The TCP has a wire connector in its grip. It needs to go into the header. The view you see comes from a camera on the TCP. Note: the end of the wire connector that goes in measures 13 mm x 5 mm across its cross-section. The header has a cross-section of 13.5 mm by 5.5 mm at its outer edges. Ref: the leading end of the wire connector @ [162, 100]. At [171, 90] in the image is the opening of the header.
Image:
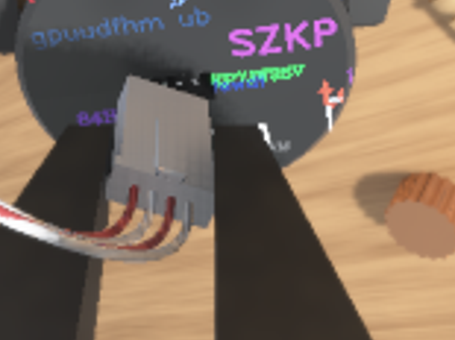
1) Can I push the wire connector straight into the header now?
Not yet. Tilt the wire connector's back end 10 degrees to the far side, pivoting on its tip. Roll it 30 degrees counterclockwise, as seen from its back end. Move the wire connector 1 mm right and 1 mm to the far side. Then guide it straight in.
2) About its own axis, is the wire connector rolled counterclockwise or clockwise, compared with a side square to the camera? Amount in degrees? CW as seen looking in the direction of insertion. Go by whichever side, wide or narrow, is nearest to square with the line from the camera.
Clockwise, 20 degrees
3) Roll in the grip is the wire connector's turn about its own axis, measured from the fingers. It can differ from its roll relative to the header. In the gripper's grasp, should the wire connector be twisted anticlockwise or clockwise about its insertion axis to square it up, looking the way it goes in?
Anticlockwise
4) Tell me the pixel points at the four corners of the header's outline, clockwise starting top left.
[127, 81], [211, 71], [215, 98], [133, 108]
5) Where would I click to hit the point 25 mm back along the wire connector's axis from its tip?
[162, 190]
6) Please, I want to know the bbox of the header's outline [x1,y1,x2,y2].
[127, 71, 215, 108]
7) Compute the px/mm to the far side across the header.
5.0
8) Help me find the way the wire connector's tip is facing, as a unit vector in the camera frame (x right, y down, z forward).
[-0.05, -0.36, 0.93]
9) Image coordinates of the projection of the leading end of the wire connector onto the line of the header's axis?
[171, 106]
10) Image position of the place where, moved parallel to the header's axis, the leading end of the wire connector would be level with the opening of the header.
[164, 84]
